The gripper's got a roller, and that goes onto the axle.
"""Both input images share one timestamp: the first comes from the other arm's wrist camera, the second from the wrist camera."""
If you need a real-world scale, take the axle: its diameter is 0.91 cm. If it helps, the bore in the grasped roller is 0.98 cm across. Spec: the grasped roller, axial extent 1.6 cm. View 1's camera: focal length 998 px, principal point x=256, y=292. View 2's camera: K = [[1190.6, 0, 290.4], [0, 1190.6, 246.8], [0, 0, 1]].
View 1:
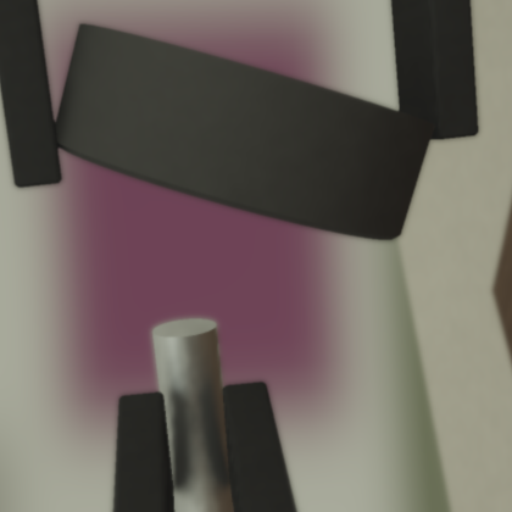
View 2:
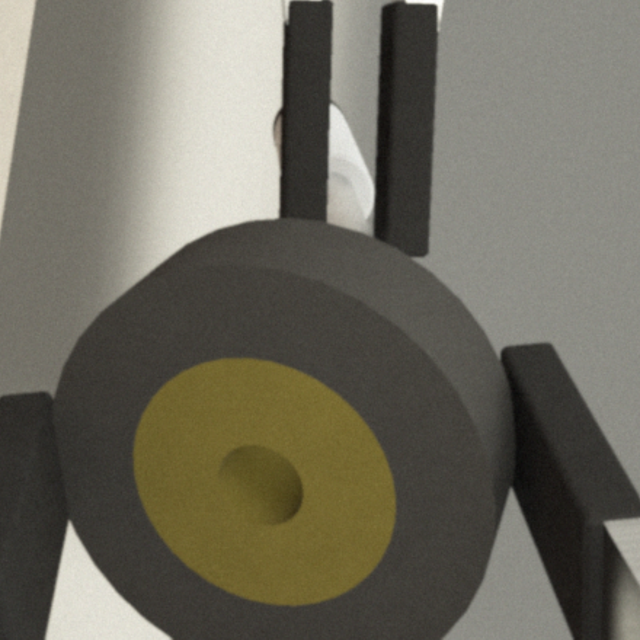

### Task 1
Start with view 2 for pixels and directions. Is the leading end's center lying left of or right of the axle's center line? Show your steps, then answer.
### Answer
Leading end at x=306, y=417, axle at x=361, y=304
Gap along the axis ≈ 17.3 mm
Pushed straight on, it lands at x=298, y=359
Its miss has a component of 73.4 px left
Scale that way ≈ 7.51 px/mm
Offset = 73.4 / 7.51 = 9.8 mm
So: left
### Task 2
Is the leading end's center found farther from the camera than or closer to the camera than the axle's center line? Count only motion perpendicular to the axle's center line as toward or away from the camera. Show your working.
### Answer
View 2: leading end at x=306, y=417, axle at x=361, y=304
View 1: leading end at x=227, y=190, axle at x=184, y=327
Let g be the gap along the axis, d the offset away from view 2's camera, and s the offset to the right in view 2
s ≈ -9.8 mm
In view 2 it looks 11.1 mm out along the axis: 0.37 g + 0.92 d + 0.08 s = 11.1
In view 1 it looks 18.8 mm out along the axis: 0.96 g + 0.26 d - 0.06 s = 18.8
Solving: g = 17.4 mm, d = 5.9 mm
So: farther
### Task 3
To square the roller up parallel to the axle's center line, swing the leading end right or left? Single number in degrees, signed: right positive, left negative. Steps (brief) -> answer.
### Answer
Leading end at x=306, y=417
10 mm back along its center line: x=279, y=457
If it were straight, that would be at x=311, y=457
The difference has a component of 31.9 px left
At about 8.88 px/mm, that's 31.9 / 8.88 = 3.6 mm
Its rear end leans asin(3.6 / 10) = 21° that way, so its leading end points right
So: -21
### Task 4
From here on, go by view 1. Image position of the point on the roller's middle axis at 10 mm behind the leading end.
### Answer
x=246, y=121
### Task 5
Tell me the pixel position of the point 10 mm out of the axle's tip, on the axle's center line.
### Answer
x=176, y=257
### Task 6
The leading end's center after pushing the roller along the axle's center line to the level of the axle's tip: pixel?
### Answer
x=238, y=306
